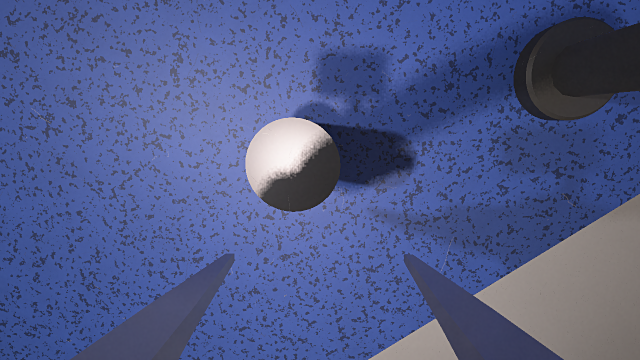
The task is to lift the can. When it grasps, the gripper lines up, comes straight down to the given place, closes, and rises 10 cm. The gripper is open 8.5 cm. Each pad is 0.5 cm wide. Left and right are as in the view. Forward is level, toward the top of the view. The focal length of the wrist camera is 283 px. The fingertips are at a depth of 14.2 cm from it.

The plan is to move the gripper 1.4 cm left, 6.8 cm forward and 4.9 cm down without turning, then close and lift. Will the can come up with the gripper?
No.

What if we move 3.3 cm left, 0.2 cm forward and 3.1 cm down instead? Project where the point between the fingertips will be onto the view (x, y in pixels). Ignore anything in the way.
(264, 230)

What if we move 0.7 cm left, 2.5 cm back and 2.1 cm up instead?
(302, 330)

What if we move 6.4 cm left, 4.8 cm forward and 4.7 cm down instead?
(218, 153)

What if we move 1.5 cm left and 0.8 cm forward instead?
(289, 241)
